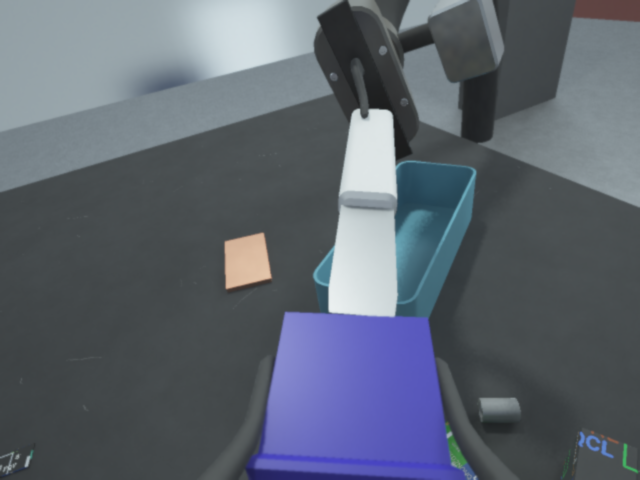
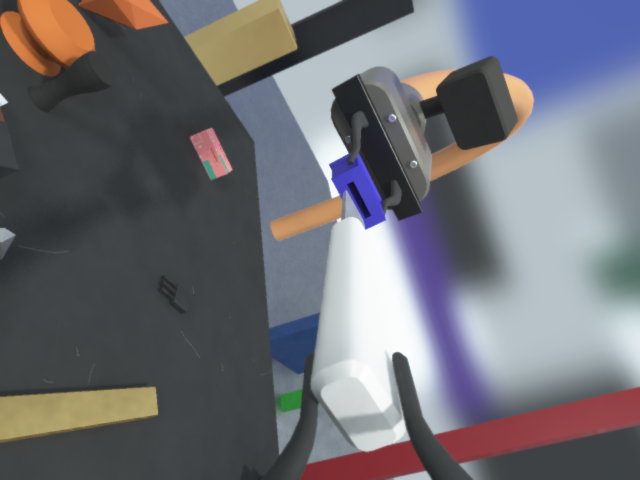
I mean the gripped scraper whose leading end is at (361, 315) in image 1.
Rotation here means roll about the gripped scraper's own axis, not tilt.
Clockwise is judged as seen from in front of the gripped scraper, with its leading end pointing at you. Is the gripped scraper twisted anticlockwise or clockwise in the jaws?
clockwise
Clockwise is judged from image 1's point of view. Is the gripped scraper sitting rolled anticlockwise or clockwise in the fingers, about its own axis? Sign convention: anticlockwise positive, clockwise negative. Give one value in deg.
-29
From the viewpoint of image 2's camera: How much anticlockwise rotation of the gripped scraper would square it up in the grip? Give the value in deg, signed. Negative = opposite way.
-29
